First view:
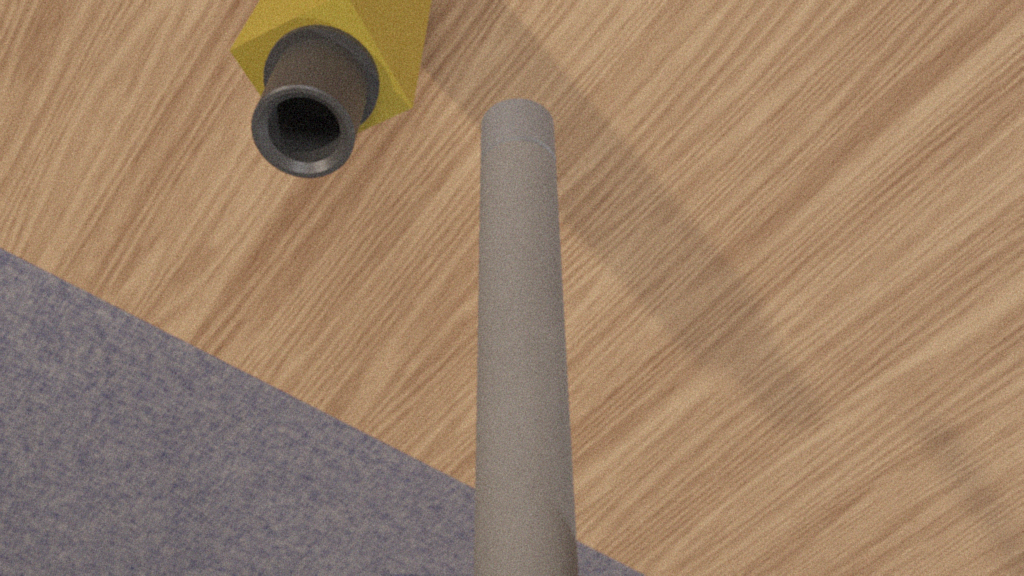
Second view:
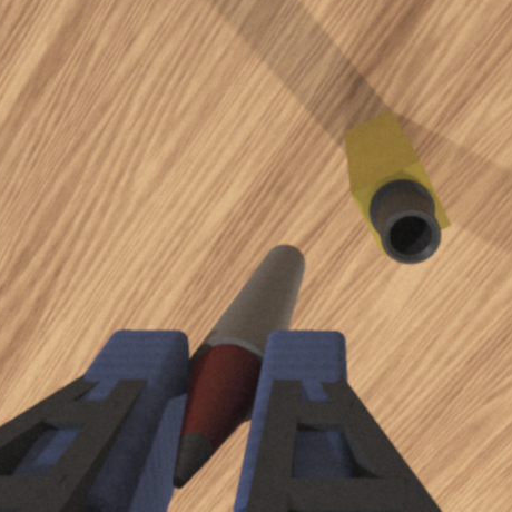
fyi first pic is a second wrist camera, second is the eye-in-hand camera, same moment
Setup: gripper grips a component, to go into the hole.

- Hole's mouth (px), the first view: (302,134)
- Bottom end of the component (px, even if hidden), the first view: (517,122)
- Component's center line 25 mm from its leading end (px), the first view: (519,233)
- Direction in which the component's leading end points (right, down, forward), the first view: [-0.01, -0.78, 0.63]
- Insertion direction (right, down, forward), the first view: [-0.01, -0.58, 0.81]
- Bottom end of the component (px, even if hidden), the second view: (285,264)
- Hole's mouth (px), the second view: (411,237)
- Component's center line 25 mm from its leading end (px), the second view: (276,283)
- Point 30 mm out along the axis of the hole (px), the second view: (428,285)
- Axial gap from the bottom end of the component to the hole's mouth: 0.62 cm
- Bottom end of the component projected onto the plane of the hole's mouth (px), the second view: (286,255)
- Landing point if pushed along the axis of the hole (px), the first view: (516,106)
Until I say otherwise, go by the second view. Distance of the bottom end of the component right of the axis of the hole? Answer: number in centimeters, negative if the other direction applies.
-3.77
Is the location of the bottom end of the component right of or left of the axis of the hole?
Left
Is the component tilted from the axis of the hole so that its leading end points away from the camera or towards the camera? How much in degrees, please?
15 degrees away
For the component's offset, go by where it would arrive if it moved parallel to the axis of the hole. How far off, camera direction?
2.9 mm too far from the camera.
